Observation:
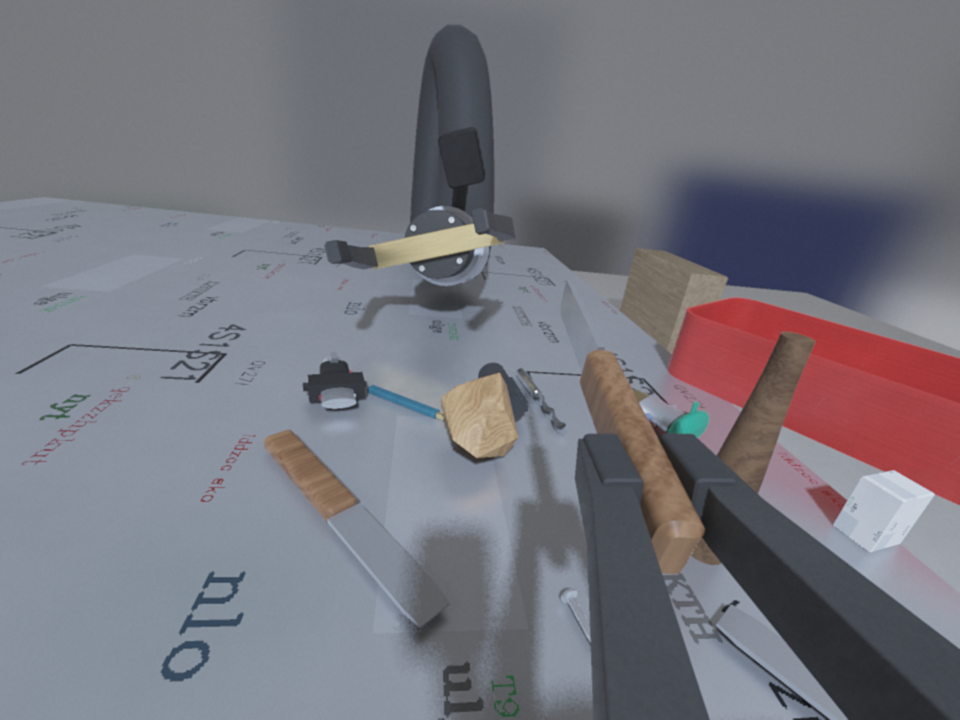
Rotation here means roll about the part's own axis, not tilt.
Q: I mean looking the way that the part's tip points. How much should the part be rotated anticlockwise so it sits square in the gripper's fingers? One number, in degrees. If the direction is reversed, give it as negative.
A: 7

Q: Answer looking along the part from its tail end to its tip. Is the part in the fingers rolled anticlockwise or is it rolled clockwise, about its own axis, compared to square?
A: clockwise

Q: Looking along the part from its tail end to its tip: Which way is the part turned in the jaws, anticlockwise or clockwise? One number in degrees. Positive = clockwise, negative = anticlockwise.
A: 7

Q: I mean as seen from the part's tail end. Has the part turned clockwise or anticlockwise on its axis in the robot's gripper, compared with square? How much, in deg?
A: 7 deg clockwise
